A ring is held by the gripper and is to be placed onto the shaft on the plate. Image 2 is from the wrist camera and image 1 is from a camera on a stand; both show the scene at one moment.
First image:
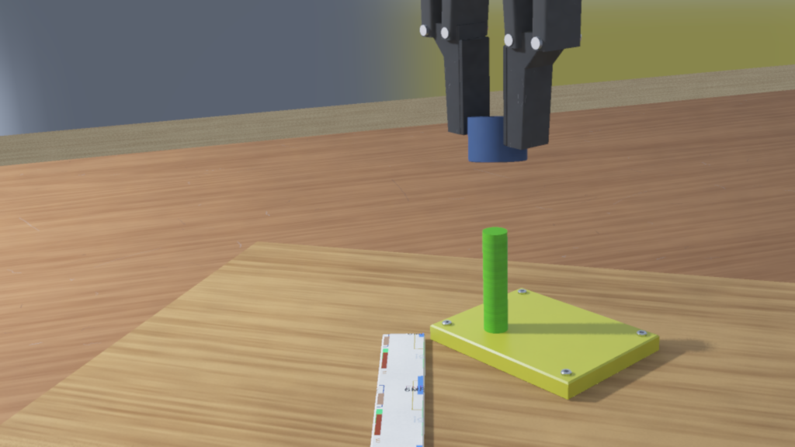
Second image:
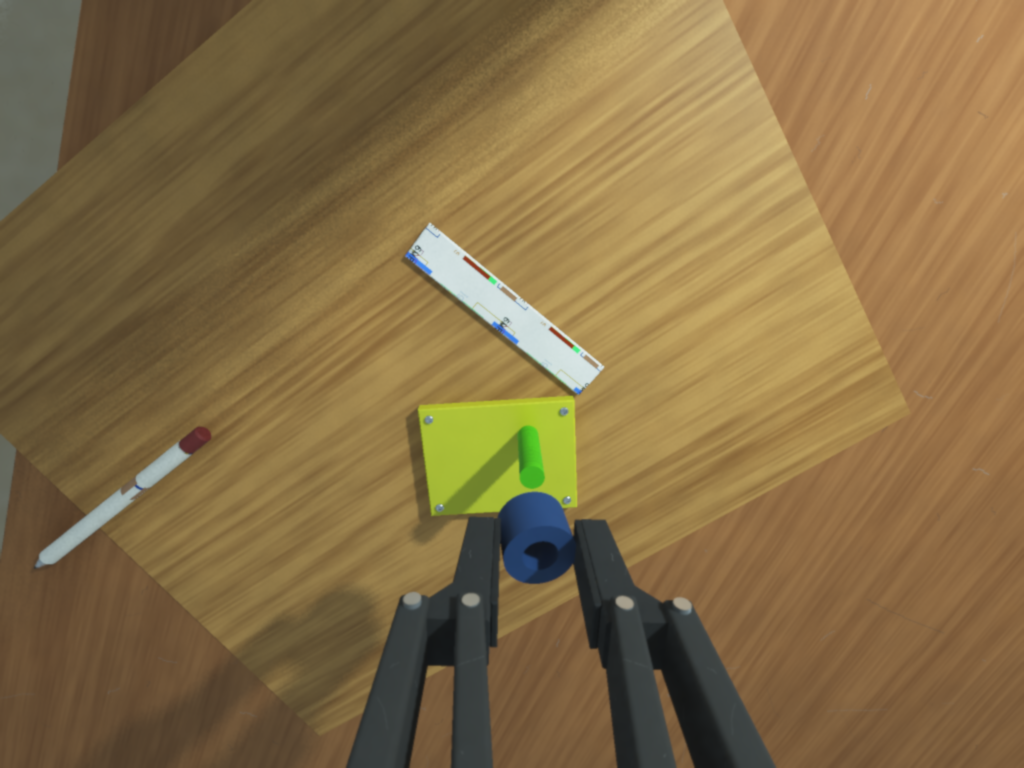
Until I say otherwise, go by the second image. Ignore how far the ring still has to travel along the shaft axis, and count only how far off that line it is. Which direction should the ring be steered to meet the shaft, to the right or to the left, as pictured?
It should be steered to the right.
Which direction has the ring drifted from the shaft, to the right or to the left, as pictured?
It has drifted to the left.
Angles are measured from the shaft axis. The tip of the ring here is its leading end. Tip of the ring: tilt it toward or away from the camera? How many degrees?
Away, 8°
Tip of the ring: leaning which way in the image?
Left
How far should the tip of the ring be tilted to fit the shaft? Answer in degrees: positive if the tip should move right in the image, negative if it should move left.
+7°
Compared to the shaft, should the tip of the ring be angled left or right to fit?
Right.
